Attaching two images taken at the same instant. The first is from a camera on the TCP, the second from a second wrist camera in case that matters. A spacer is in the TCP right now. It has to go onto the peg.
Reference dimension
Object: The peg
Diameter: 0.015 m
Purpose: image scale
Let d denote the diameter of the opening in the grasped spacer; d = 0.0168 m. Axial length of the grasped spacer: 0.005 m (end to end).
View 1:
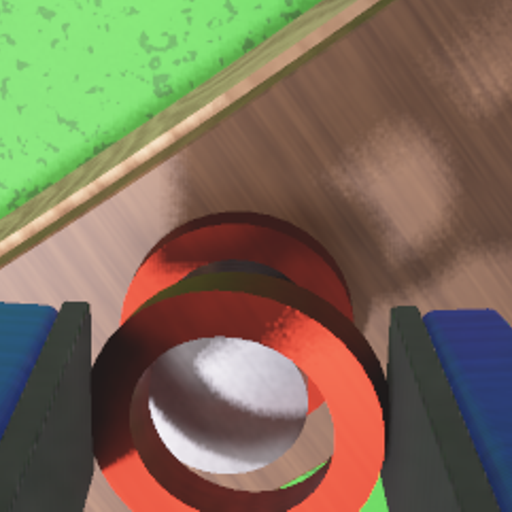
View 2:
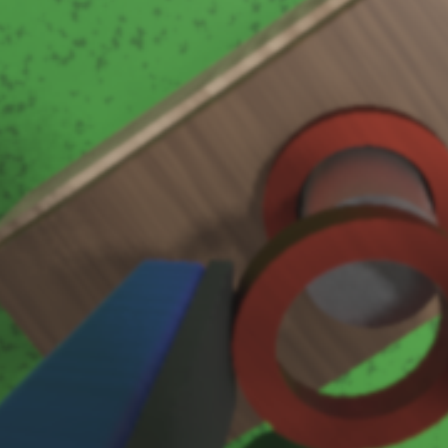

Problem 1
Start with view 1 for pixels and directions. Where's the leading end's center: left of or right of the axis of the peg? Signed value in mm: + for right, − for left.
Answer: 1.8
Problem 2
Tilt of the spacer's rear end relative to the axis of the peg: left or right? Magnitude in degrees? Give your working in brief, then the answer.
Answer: Leading end at [244, 406]
10 mm back along its center line: [213, 459]
If it were straight, that would be at [237, 462]
The difference has a component of 23.6 px left
At about 13.31 px/mm, that's 23.6 / 13.31 = 1.8 mm
Its rear end leans asin(1.8 / 10) = 10° that way, so its leading end points right
So: 10° left
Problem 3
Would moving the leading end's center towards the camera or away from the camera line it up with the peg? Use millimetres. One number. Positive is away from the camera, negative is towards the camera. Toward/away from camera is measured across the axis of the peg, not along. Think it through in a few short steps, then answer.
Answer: View 1: leading end at [244, 406], peg at [224, 404]
View 2: leading end at [355, 320], peg at [374, 263]
Let g be the gap along the axis, d the offset away from view 1's camera, and s the offset to the right in view 1
s ≈ 1.8 mm
In view 1 it looks -0.1 mm out along the axis: 0.45 g + 0.9 d - 0.02 s = -0.1
In view 2 it looks 5.3 mm out along the axis: 0.37 g - 0.89 d - 0.26 s = 5.3
Solving: g = 7.0 mm, d = -3.6 mm
So: 3.6
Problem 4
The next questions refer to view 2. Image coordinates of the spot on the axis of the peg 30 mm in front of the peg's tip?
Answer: [398, 407]
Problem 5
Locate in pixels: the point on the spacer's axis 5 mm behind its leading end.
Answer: [367, 342]
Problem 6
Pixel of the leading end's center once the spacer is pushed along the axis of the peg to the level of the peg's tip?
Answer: [352, 292]
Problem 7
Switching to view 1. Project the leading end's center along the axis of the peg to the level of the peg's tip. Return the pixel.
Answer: [249, 372]
